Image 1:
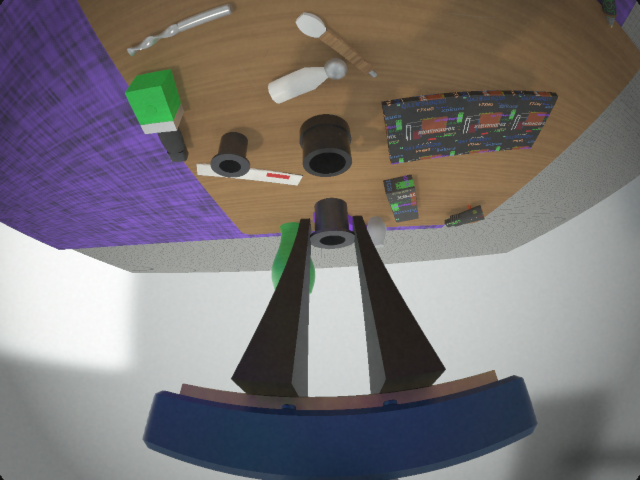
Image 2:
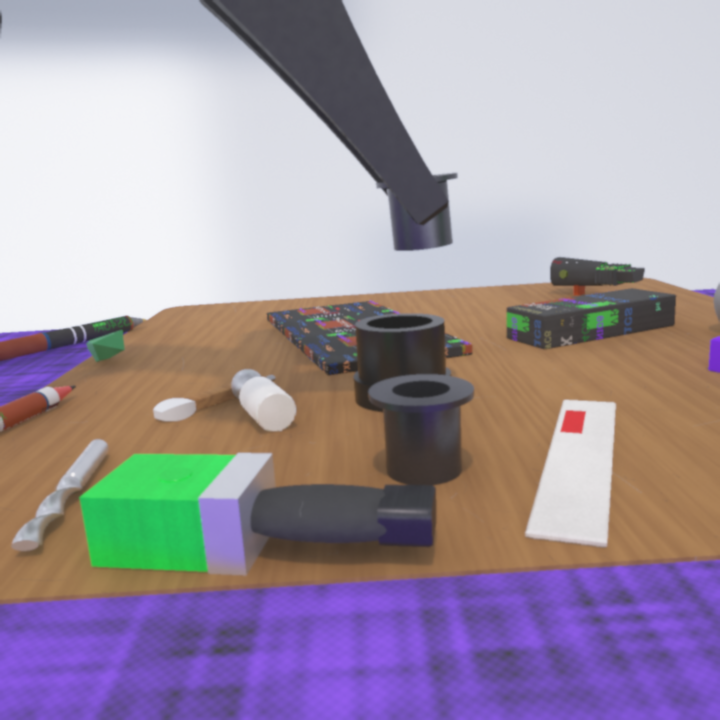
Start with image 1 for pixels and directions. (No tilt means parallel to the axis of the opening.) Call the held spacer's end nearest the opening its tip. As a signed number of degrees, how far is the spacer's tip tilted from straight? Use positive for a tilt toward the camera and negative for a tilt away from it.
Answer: -4°
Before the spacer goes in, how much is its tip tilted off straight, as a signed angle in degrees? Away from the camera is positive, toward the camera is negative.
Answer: +4°
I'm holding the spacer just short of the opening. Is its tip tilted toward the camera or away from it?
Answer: Away from the camera.
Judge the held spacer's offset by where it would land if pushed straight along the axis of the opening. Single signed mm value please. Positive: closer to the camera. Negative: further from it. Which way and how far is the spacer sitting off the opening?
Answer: -10.5
